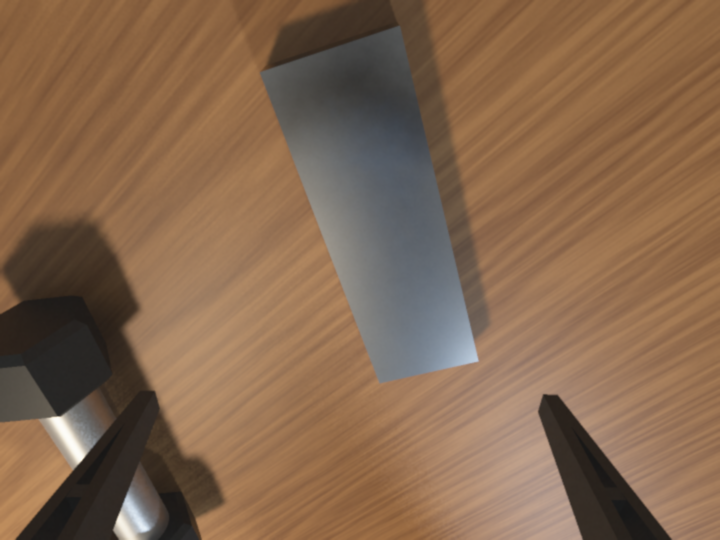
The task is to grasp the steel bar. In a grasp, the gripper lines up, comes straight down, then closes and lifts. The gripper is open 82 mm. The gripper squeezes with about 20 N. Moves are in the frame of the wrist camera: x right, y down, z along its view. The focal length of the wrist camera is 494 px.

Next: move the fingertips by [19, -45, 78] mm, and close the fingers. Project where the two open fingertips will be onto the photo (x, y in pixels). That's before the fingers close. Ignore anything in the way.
[296, 223] and [516, 226]

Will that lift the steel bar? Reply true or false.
true
